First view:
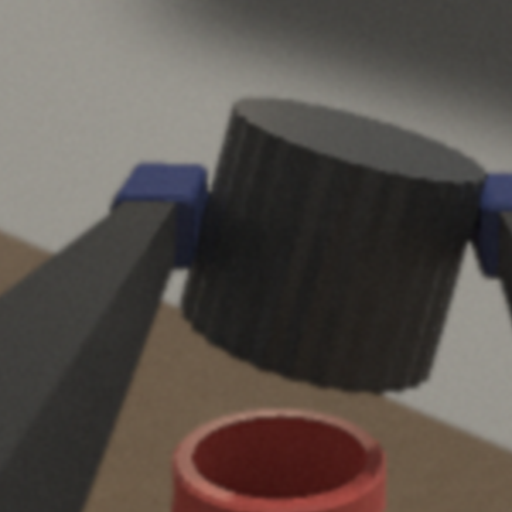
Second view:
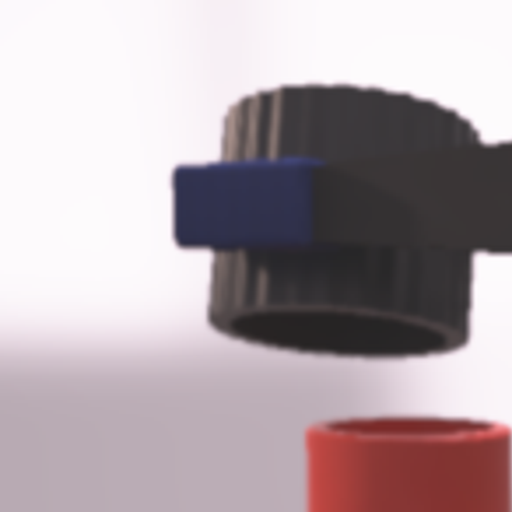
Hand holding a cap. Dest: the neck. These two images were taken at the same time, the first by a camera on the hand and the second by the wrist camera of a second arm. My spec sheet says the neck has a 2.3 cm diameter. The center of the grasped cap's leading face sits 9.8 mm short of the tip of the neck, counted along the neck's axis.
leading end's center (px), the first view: [305, 333]
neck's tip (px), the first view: [279, 454]
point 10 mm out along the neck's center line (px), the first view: [282, 364]
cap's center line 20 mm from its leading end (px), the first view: [352, 166]
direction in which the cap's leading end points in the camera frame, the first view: [-0.27, 0.96, 0.07]
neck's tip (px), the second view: [409, 425]
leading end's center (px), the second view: [339, 334]
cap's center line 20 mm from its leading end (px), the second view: [351, 163]
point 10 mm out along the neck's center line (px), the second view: [409, 334]
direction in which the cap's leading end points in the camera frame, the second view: [-0.07, 0.99, -0.10]
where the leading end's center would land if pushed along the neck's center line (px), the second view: [339, 420]
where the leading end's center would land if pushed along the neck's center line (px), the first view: [303, 415]
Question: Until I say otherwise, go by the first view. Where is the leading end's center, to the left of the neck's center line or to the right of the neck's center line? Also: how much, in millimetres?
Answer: right, 2.6 mm
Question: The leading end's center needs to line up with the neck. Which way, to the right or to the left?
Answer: left
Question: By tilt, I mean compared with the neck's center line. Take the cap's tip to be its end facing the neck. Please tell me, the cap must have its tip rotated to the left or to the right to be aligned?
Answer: To the right.
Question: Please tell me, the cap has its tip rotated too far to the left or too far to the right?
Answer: Too far to the left.
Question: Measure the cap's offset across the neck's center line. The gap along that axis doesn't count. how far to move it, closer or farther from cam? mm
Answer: closer, 9.6 mm
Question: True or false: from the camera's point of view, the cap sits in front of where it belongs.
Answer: False
